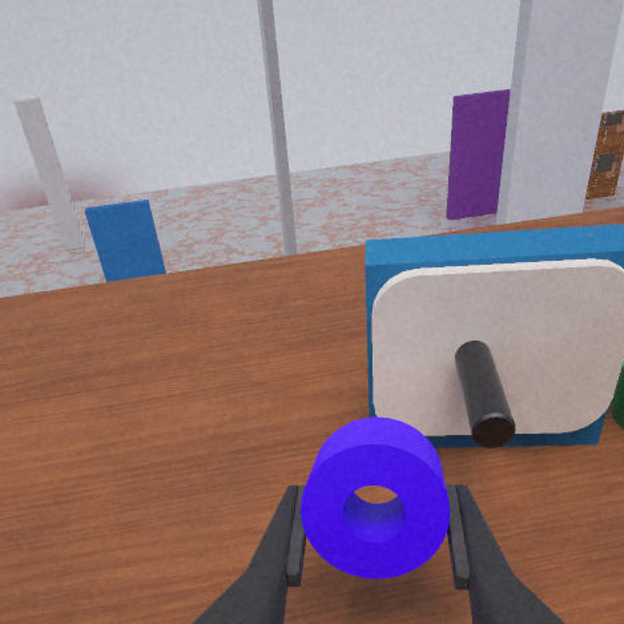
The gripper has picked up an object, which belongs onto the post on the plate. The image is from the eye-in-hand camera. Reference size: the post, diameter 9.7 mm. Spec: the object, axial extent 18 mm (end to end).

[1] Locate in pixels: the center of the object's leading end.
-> (377, 478)
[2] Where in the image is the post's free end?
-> (493, 432)
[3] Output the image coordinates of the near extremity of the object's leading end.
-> (365, 417)
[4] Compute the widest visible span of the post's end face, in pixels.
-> 39 px
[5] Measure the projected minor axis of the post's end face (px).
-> 30 px
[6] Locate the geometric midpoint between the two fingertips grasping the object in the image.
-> (376, 490)
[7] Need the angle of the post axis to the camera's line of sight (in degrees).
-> 36.3°
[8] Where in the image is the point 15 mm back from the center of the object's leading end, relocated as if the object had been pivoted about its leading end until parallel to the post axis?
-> (377, 527)
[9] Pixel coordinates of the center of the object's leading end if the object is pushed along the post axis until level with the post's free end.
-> (376, 441)
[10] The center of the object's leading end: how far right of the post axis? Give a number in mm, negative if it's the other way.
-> -26.4
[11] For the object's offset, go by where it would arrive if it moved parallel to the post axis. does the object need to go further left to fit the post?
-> no
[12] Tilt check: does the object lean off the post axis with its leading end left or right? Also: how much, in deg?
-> left, 1.0°
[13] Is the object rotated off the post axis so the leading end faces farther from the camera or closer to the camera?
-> farther
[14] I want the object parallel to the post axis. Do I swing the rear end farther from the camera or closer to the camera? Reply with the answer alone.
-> farther
